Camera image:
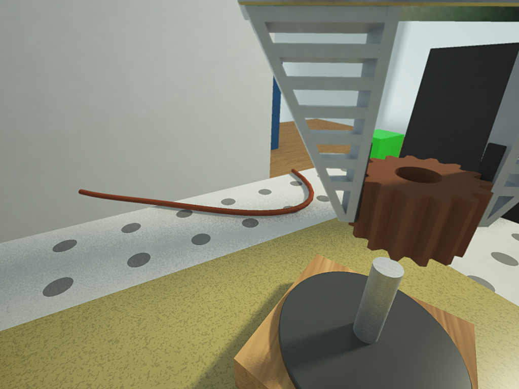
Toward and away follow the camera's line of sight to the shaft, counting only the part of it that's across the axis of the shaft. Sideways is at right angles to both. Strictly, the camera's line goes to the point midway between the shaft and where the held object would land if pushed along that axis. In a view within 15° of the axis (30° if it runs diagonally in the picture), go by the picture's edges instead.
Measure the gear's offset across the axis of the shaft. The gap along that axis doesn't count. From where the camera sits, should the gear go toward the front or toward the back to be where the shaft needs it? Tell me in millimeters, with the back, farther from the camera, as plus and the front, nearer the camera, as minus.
+5.2 mm

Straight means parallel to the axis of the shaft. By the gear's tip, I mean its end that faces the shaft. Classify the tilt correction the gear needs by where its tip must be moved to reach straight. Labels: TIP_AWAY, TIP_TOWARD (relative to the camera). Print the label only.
TIP_TOWARD

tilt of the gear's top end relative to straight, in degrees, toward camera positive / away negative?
+3°

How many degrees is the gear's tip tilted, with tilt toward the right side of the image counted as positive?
2°

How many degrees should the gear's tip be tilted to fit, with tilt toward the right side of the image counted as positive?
-2°

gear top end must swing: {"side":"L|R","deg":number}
{"side":"R","deg":2}
